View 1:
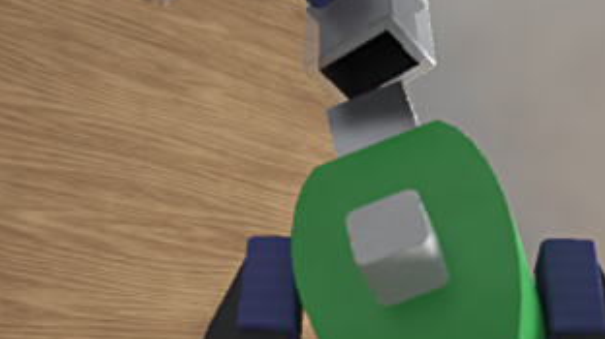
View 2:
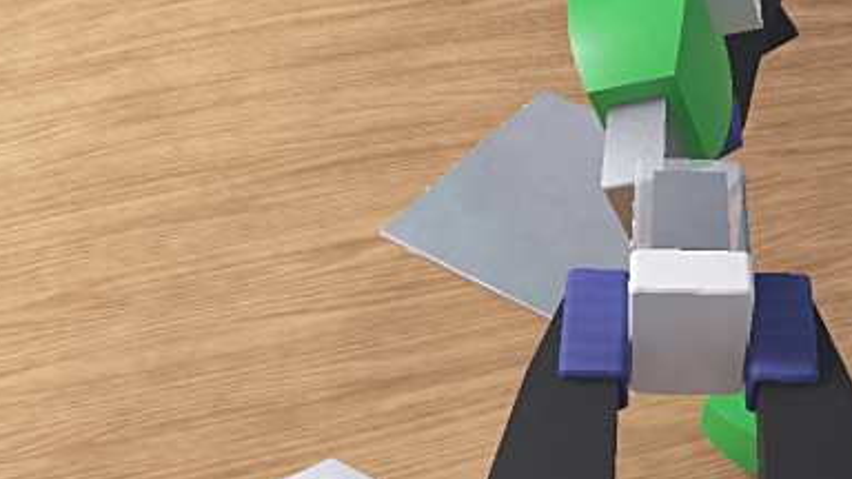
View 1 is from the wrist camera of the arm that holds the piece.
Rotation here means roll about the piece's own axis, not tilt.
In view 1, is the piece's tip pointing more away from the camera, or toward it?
Away
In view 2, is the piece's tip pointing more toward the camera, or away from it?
Toward
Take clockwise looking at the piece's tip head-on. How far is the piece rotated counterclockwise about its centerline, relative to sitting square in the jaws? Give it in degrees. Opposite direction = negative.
-19
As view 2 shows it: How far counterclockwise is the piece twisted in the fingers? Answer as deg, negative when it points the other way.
-19
